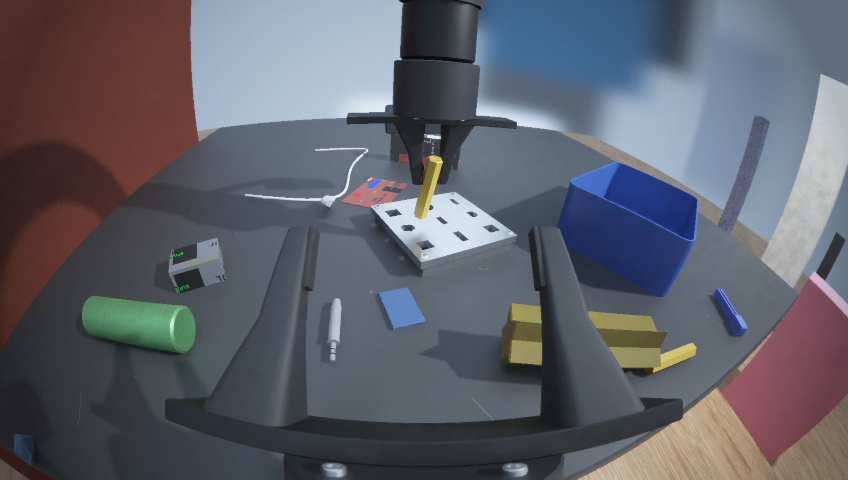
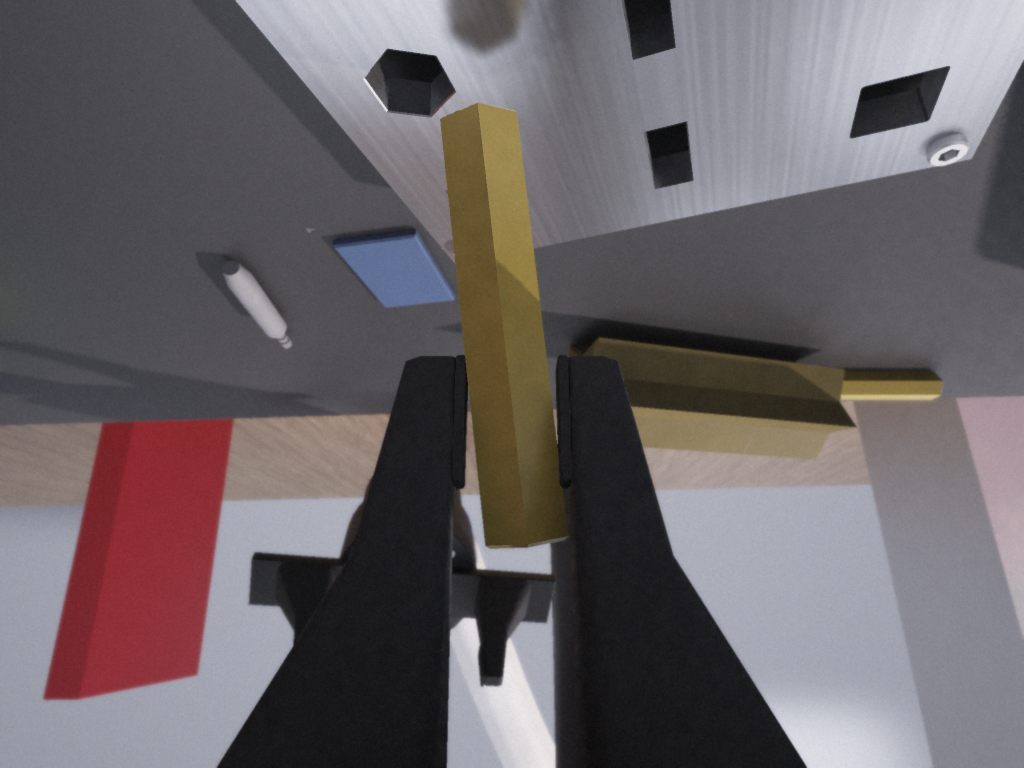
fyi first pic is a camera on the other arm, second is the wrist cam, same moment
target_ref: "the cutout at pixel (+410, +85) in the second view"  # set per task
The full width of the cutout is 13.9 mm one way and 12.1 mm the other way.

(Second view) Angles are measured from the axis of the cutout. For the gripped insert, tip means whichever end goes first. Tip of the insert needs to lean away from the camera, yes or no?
Yes

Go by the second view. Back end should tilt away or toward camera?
toward

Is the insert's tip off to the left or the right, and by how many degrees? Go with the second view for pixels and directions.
The left, 7°

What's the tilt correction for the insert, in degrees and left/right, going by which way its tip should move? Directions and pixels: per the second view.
7° right

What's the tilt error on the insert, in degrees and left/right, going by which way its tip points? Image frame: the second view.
7° left

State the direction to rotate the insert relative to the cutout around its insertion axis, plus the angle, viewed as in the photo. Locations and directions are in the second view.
counterclockwise, 19°

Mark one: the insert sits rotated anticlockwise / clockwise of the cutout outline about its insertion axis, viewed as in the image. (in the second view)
clockwise

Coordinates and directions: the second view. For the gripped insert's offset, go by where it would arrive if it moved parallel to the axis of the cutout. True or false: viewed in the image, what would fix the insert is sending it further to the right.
False

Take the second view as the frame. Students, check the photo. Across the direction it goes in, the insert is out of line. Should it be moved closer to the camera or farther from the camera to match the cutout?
Farther

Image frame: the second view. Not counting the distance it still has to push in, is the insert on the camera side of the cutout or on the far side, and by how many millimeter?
On the camera side, 4.3 mm.
